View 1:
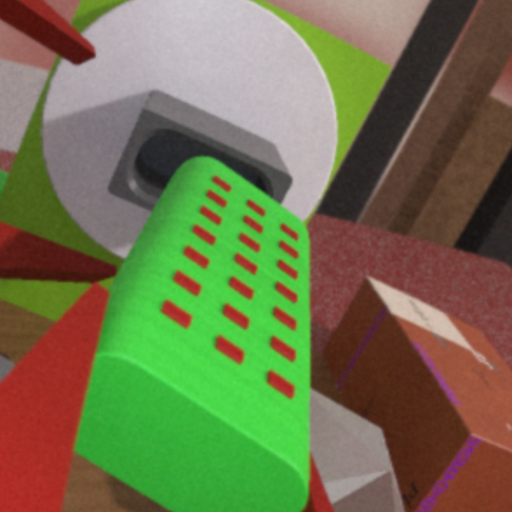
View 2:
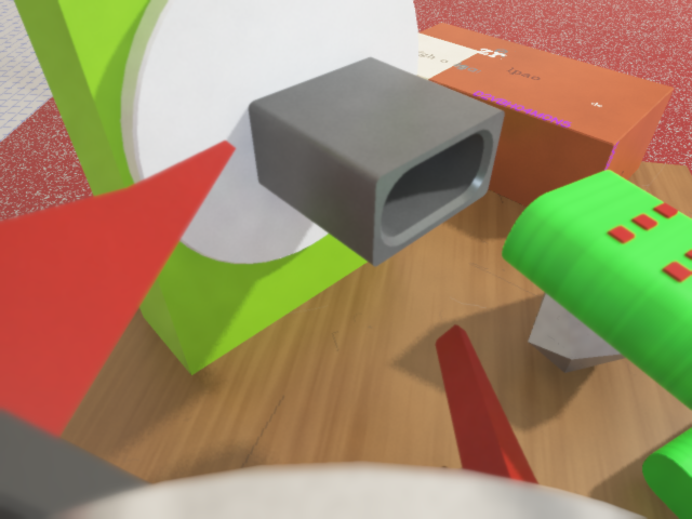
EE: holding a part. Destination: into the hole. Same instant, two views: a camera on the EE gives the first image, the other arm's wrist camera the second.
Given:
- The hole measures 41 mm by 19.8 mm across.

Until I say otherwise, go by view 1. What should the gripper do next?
Swing the part's rear end 7.4° to the right and 2.3° toward the top of the picture, pivoting on its tip. Turn it 9.3° anticlockwise, as seen from its rear end. Move the part 9.7 mm to the left and 1.8 mm toward the top of the picture. Then push it straight in.
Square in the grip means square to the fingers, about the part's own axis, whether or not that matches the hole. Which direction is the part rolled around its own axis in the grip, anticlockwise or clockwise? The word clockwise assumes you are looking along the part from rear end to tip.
Anticlockwise
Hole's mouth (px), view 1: [200, 183]
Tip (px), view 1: [237, 216]
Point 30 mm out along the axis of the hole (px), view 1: [201, 211]
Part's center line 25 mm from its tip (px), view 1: [229, 249]
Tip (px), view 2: [558, 213]
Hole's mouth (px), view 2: [440, 187]
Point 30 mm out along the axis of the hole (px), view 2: [540, 242]
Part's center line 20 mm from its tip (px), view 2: [631, 264]
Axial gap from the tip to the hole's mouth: 28.3 mm
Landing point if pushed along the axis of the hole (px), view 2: [464, 166]
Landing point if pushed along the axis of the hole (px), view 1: [232, 189]
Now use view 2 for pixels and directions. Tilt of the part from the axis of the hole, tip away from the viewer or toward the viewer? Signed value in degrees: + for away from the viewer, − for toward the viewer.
+1.3
